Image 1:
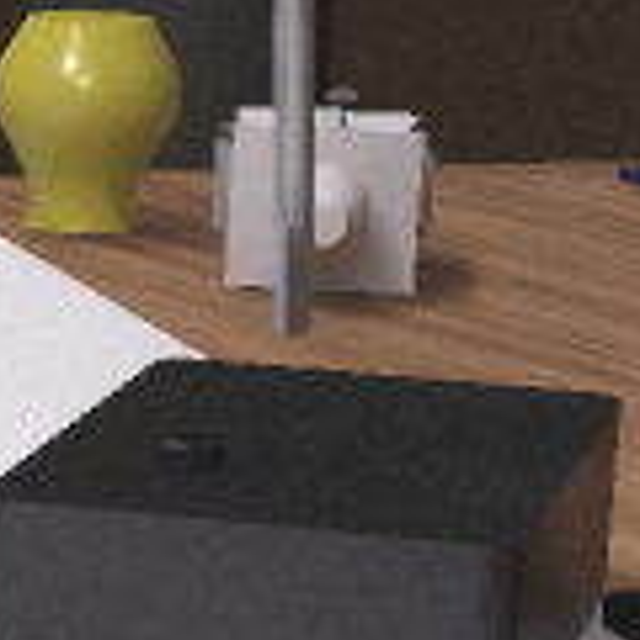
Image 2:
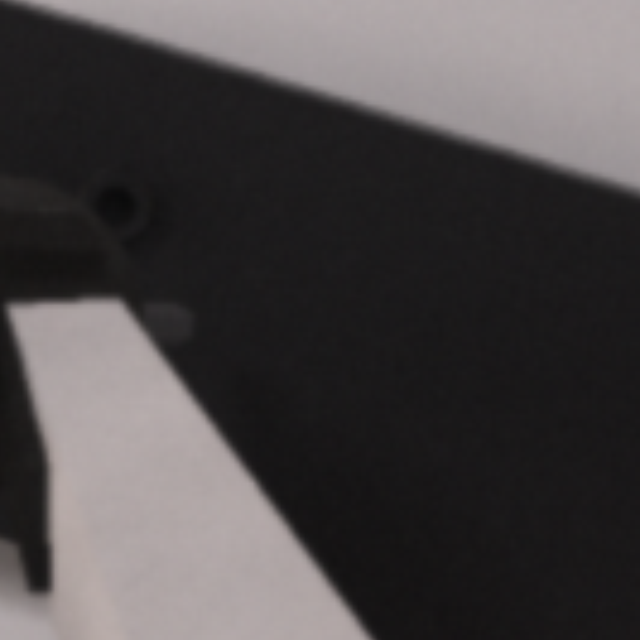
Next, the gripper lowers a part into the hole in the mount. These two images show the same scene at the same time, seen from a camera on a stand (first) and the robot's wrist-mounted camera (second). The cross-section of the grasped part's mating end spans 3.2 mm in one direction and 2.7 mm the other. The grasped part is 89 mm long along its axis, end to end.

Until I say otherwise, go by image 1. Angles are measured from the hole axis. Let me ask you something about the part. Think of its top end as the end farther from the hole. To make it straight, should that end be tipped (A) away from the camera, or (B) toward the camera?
A
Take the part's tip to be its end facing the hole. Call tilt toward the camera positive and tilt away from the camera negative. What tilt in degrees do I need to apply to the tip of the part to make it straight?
+18°
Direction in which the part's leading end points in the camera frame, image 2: [0.48, 0.02, 0.88]
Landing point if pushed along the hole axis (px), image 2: (179, 312)
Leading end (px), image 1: (293, 328)
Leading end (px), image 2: (177, 324)
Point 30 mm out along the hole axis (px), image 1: (211, 66)
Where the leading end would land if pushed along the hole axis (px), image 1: (286, 428)
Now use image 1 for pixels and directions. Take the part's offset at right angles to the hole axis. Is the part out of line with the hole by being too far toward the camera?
No
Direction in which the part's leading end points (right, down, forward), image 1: [0.07, 0.84, 0.54]
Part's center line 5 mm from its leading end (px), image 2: (155, 324)
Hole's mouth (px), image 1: (188, 437)
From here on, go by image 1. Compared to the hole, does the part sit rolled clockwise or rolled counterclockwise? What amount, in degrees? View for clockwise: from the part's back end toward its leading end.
Can't tell exactly from this view: somewhere between 8° clockwise and 21° counterclockwise. A closer look or another angle would help.
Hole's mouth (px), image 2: (116, 207)
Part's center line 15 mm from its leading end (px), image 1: (294, 161)
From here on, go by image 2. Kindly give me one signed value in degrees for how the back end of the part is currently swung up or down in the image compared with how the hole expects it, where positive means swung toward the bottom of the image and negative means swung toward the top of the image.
-5°
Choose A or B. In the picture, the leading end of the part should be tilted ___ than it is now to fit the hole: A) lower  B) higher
B
